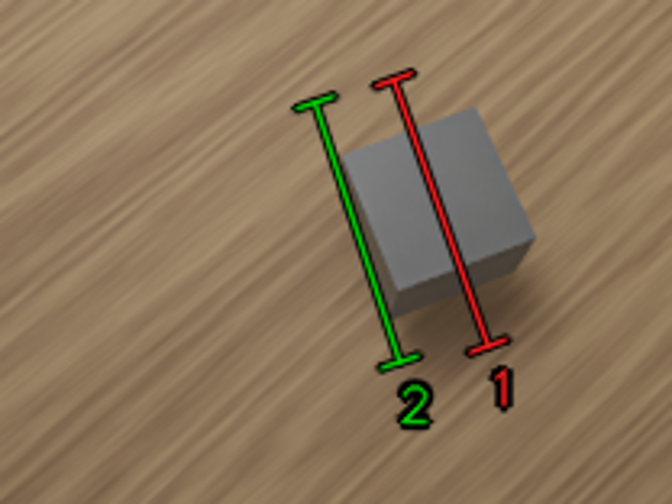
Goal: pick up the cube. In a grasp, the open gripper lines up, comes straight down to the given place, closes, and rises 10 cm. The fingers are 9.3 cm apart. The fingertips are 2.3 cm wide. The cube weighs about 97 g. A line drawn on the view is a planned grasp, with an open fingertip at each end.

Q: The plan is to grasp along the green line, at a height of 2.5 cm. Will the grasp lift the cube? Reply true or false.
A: true
